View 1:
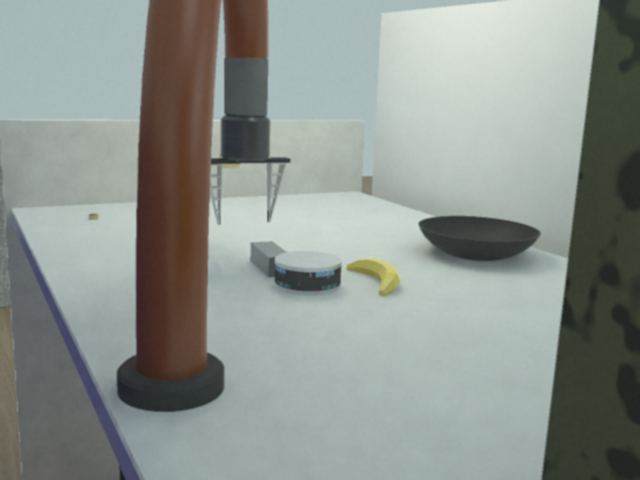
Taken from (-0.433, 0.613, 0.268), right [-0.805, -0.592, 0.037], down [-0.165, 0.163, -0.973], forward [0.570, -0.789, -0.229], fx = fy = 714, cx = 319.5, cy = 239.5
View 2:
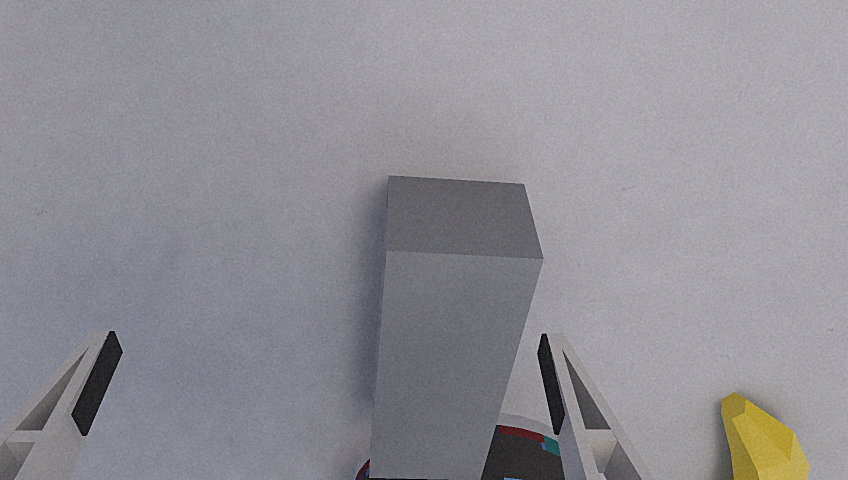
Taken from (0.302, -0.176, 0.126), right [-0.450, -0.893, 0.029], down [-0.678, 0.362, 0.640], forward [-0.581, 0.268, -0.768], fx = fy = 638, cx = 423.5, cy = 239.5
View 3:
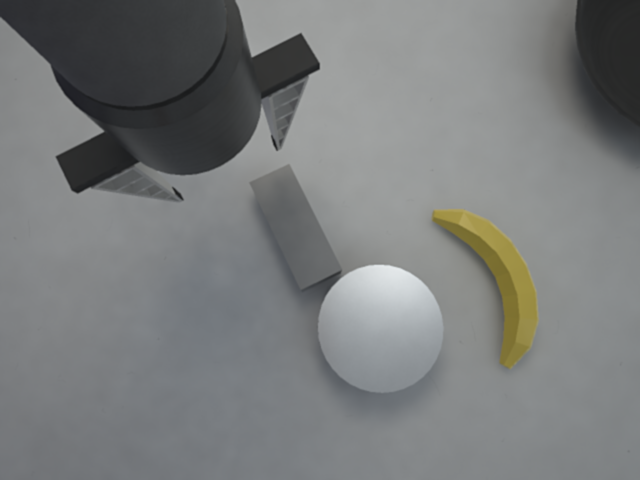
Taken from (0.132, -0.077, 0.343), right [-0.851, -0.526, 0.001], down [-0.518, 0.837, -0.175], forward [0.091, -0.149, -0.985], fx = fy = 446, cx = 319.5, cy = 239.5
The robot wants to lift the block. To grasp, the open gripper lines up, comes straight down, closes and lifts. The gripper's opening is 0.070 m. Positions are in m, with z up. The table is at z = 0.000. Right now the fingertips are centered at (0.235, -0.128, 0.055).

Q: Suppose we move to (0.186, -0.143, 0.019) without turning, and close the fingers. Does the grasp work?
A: Yes

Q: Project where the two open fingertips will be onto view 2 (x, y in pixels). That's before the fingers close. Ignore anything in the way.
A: (360, 325) and (639, 326)

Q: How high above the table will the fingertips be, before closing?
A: 0.019 m

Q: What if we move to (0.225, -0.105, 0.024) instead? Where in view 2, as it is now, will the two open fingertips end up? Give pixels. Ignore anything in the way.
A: (122, 294) and (438, 297)

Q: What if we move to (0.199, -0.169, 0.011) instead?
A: (429, 232) and (723, 236)

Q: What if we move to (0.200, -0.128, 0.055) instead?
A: (249, 444) and (600, 443)
